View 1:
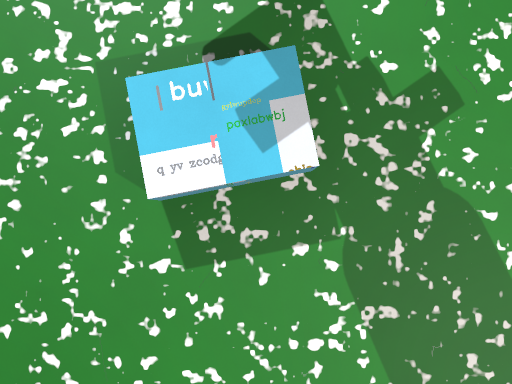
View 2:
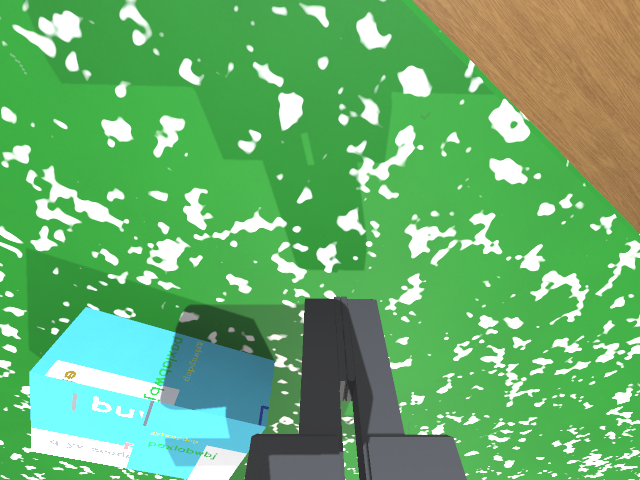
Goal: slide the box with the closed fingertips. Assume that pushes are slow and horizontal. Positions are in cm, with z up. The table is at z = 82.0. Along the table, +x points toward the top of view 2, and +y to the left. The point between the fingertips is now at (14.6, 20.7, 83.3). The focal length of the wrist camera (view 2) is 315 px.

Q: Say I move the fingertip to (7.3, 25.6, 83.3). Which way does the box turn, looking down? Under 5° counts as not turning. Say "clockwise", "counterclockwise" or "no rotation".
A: clockwise
